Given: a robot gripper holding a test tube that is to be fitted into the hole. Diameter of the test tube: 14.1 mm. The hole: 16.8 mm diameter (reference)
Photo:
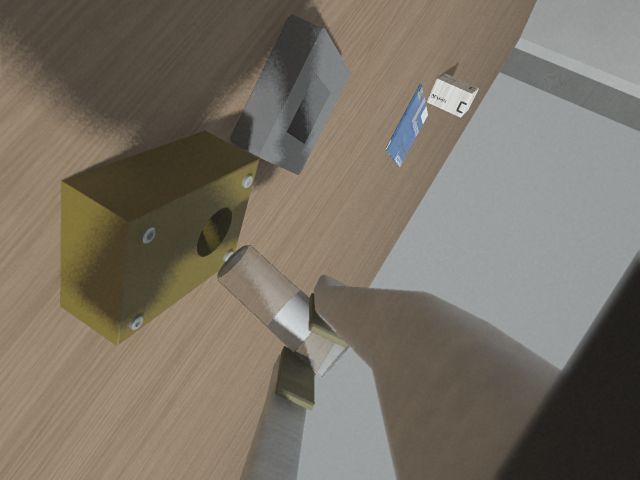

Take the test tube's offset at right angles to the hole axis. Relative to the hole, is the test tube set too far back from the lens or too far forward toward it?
Too far forward toward the lens, 2 mm.
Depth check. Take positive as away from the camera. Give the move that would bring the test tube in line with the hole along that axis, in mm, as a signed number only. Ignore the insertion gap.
+2
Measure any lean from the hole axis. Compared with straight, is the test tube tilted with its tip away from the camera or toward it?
It's tilted with its tip toward the camera.
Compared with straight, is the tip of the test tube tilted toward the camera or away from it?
The tip is tilted 7° toward the camera.
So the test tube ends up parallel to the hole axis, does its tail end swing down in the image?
No
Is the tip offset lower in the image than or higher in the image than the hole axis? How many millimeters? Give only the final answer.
Lower, 5 mm
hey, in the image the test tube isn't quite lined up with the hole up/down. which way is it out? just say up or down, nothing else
down
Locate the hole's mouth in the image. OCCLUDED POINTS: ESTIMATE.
(215, 232)
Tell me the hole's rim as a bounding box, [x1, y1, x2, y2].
[196, 207, 232, 256]
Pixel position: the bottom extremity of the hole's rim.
(200, 256)
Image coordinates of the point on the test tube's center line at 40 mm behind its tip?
(336, 356)
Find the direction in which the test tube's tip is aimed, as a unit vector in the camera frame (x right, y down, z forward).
[-0.74, -0.66, 0.13]
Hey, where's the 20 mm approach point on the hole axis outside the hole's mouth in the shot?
(270, 265)
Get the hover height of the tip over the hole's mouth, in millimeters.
11 mm
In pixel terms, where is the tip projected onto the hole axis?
(243, 249)
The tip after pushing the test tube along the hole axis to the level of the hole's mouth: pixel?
(203, 243)
